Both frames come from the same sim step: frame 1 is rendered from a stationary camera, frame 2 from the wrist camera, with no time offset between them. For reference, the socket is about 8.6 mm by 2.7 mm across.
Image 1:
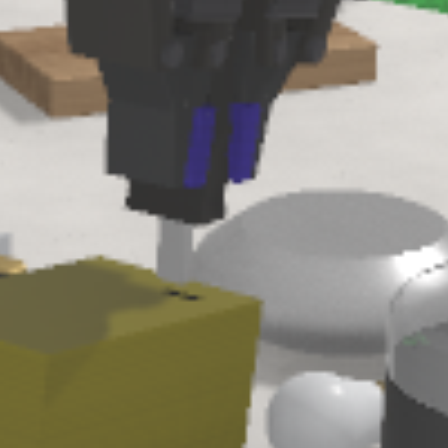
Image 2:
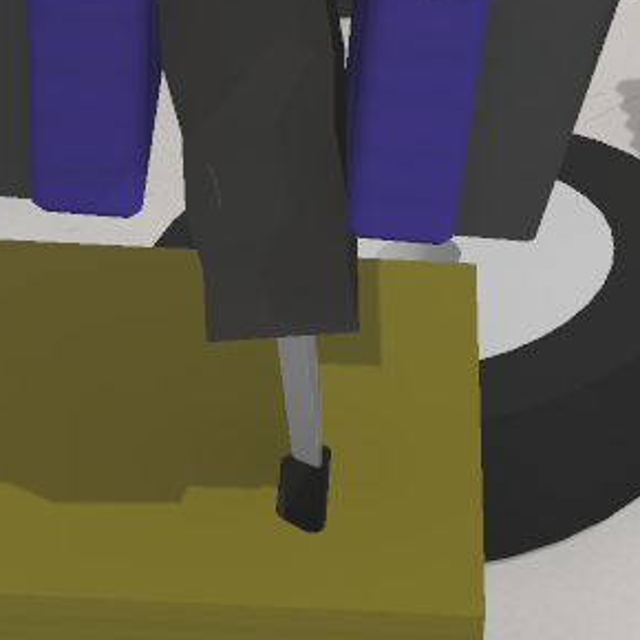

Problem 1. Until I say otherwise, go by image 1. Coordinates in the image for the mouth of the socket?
[180, 294]

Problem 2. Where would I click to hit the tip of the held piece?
[170, 279]

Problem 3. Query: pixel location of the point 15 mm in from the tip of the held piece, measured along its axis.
[175, 204]

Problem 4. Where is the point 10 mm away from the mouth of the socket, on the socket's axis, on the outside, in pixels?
[186, 243]

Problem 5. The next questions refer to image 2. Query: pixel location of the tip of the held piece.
[307, 432]

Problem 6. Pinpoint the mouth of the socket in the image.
[303, 486]

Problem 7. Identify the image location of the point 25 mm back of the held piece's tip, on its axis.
[263, 68]

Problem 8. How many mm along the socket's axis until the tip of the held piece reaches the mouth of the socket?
2.3 mm

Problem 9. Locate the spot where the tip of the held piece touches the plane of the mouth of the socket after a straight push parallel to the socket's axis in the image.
[306, 461]

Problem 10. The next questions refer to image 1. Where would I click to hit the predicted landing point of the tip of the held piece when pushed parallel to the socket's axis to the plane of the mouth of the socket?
[169, 291]

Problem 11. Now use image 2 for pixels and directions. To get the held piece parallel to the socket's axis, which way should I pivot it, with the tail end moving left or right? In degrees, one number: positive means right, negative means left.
6

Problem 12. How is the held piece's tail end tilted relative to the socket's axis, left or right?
Left

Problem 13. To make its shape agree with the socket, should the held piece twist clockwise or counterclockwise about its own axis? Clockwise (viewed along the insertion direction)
Clockwise

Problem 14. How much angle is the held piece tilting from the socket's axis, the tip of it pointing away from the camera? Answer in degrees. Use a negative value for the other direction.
0

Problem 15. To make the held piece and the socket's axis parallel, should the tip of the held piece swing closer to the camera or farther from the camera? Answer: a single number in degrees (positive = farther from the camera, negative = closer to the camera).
0

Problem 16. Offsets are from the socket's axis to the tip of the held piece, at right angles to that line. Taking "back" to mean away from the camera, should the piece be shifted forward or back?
forward

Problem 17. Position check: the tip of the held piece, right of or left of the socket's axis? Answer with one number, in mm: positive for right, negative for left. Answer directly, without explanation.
0.2

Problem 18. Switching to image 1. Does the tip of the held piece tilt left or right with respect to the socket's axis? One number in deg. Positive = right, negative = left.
3

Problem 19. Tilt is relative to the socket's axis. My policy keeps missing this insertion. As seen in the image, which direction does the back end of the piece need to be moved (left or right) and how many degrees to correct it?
Right, 3 degrees
